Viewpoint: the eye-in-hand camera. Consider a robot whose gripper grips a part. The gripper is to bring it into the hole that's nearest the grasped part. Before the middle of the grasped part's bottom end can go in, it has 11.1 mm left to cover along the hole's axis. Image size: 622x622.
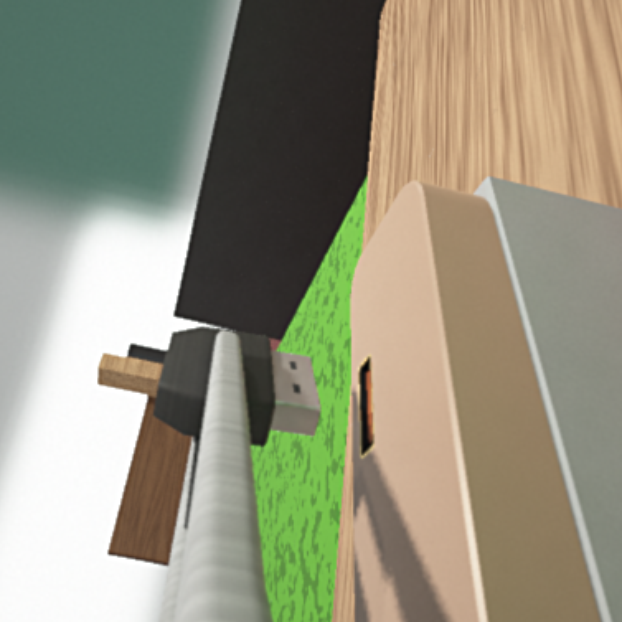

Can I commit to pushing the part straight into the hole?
No. Swing the part's rear end 3° toward the top of the picture, pivoting on its tip. Turn it 32° clockwise, as seen from its rear end. Then push it straight in.
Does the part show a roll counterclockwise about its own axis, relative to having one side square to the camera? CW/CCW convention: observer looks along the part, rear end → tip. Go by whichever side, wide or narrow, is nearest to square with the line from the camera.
no
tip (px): (312, 393)
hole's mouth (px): (365, 404)
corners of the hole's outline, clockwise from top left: (370, 355), (374, 445), (361, 457), (359, 368)
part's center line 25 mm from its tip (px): (187, 374)
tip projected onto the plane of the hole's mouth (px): (366, 405)
